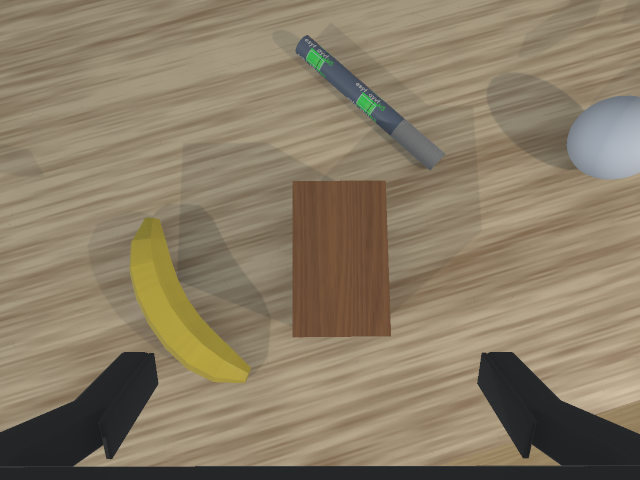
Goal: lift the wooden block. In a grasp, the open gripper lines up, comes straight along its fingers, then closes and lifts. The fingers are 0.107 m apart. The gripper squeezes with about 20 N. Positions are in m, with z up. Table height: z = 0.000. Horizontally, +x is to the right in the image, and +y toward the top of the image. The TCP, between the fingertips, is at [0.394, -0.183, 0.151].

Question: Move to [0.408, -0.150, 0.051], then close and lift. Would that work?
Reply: Yes

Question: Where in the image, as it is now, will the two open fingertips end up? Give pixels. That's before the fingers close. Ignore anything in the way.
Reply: [252, 280] and [429, 280]
